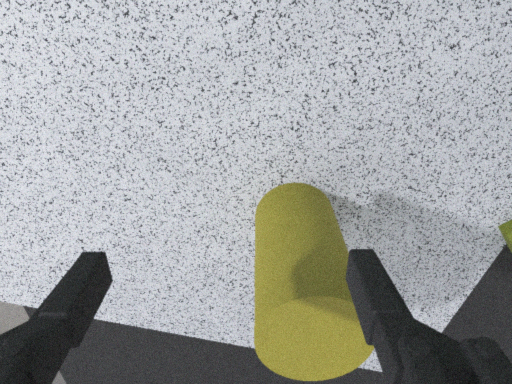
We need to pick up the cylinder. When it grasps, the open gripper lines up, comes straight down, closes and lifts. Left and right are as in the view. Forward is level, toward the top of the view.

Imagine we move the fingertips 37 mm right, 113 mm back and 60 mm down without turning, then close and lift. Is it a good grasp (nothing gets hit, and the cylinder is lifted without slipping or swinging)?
No.
